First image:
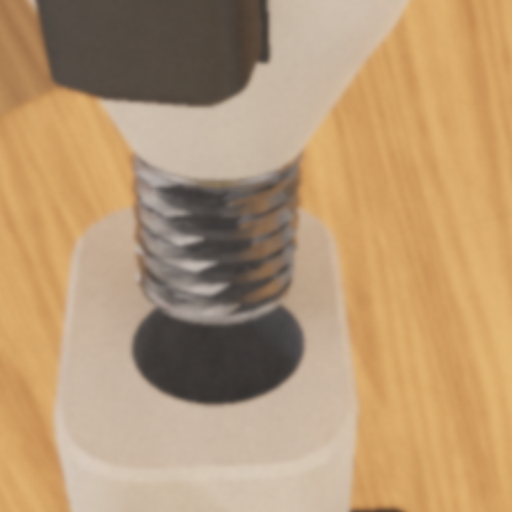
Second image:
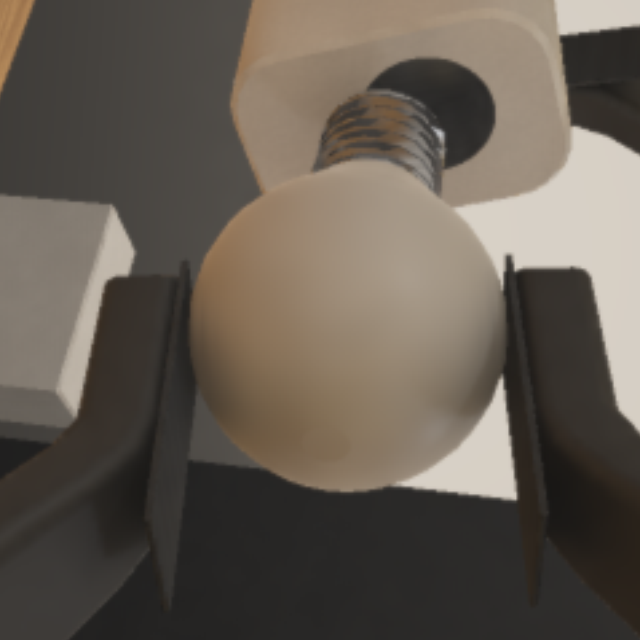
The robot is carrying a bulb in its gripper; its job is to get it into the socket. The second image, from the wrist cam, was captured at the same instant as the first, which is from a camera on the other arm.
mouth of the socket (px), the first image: (218, 343)
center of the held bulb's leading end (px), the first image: (215, 279)
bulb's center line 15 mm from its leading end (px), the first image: (217, 121)
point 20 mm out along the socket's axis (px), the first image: (208, 140)
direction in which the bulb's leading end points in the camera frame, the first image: [0.00, 0.70, 0.71]
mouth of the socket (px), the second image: (427, 116)
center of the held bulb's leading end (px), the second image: (384, 140)
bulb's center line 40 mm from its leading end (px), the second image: (335, 396)
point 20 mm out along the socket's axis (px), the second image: (425, 229)
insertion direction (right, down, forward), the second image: [0.06, -0.64, 0.77]
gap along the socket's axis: 0.31 cm
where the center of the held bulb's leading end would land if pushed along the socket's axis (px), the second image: (385, 125)
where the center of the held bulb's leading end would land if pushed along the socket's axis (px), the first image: (216, 306)
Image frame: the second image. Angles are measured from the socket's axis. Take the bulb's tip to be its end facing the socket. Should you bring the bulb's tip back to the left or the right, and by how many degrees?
The left, 4°
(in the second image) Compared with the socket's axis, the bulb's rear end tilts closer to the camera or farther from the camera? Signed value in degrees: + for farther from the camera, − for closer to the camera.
-1
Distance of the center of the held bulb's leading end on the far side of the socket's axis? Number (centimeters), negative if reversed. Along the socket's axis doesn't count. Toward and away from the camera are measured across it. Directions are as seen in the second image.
0.14
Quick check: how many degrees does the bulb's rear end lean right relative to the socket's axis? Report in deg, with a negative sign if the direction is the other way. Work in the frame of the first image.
3
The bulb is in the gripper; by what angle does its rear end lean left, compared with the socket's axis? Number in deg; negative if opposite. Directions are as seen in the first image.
-3
